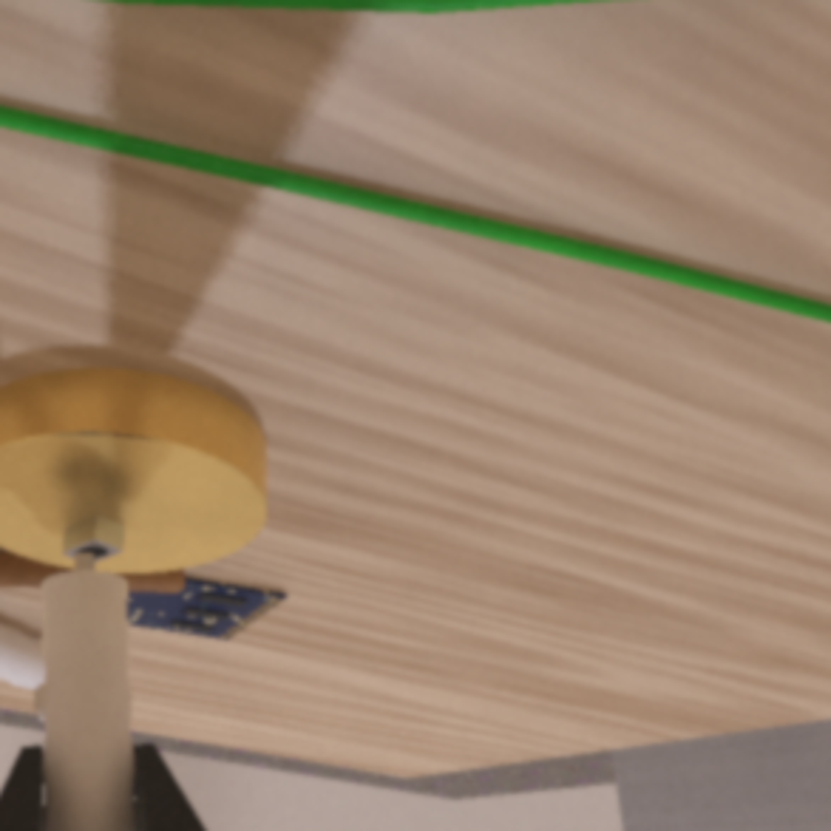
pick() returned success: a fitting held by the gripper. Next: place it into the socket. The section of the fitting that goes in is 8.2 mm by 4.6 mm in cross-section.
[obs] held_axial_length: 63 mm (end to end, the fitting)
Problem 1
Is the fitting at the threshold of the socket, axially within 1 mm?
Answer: yes

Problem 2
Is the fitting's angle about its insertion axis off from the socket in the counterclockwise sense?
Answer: Yes.

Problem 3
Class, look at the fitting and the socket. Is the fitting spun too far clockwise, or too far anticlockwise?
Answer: anticlockwise

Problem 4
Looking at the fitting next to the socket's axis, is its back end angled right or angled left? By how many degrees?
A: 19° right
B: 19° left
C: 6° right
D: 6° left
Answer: C

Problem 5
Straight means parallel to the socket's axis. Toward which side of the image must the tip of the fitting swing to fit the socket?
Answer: Right

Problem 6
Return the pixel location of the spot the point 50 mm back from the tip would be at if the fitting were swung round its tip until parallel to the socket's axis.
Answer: (63, 787)

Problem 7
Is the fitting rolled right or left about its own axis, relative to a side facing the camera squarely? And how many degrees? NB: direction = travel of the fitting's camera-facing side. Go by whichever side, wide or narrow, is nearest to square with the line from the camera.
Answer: Unclear from this view: somewhere between 29° left and 7° right. A closer look or another angle would help.

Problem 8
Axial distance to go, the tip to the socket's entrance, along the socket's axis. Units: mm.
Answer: 0.4 mm

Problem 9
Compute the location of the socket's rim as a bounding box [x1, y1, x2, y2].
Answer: [75, 547, 108, 560]

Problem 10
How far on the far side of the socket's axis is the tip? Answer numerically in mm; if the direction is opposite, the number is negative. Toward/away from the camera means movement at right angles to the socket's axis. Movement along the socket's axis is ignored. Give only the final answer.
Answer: 2.2

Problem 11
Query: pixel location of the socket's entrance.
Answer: (92, 553)

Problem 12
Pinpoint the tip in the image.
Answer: (83, 558)

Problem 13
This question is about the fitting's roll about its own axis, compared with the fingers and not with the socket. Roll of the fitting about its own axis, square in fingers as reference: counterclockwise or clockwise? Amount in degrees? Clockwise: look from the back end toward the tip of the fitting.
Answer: Can't tell exactly from this view: somewhere between 28° clockwise and 8° counterclockwise. A closer look or another angle would help.

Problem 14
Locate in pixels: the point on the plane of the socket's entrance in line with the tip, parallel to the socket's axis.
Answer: (84, 557)

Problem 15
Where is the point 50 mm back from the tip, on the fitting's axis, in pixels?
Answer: (89, 789)

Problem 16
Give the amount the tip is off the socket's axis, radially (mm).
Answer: 2.7 mm
